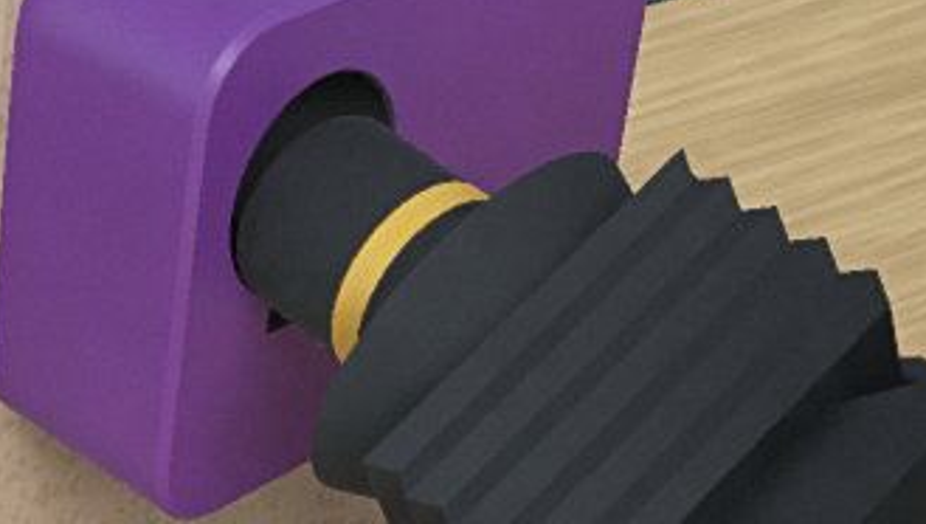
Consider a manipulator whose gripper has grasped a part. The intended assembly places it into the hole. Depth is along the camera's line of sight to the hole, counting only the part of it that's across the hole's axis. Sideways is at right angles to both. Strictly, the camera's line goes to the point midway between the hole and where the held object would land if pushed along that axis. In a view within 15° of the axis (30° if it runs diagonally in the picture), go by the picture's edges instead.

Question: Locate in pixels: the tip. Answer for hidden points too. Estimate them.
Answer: [311, 204]
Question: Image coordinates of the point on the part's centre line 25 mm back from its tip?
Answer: [480, 327]
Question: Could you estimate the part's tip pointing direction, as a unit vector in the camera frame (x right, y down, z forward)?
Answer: [-0.58, -0.42, 0.70]
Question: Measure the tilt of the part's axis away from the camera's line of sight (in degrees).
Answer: 57
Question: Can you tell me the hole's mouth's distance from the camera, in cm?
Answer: 31.3 cm
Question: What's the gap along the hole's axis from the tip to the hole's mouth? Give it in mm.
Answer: 1.5 mm
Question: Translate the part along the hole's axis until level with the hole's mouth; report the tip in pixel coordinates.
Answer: [301, 198]
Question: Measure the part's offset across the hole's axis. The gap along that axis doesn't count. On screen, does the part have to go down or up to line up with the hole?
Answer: Up
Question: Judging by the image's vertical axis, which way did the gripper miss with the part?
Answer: Down
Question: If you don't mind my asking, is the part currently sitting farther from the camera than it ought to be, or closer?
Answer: closer
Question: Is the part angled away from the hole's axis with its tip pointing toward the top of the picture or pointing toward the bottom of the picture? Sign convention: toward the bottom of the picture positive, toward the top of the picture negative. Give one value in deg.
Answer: -7
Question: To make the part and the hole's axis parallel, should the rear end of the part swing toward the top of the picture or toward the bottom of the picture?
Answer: up
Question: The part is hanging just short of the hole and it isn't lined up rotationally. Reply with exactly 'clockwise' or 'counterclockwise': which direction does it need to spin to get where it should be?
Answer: clockwise
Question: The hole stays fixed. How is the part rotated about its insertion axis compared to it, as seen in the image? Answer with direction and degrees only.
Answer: counterclockwise 32 degrees
